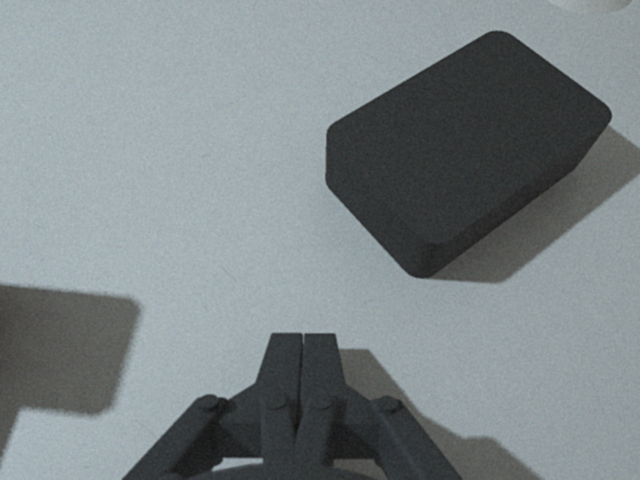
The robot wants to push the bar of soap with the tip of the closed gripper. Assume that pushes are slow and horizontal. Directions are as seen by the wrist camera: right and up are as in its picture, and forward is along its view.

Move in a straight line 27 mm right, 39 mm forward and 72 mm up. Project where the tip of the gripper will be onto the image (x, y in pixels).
[380, 130]

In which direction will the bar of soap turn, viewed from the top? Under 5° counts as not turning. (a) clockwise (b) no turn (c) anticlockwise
a

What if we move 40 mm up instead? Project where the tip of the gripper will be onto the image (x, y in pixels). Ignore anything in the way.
[303, 209]
